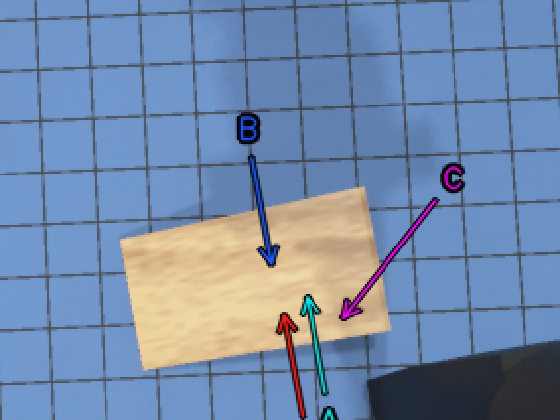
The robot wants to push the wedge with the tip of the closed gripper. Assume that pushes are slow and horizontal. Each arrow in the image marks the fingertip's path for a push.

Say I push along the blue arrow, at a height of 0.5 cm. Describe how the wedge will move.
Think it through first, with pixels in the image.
The push goes from (251, 157) to (271, 263).
In the image, it goes mostly down.
The center of mass is at (276, 278). Projected to the push's height, it's at (272, 279).
The push's line passes through the center of mass.
Pushing down, through the center of mass, slides it with almost no turn.
Answer: It slides along with almost no turn.
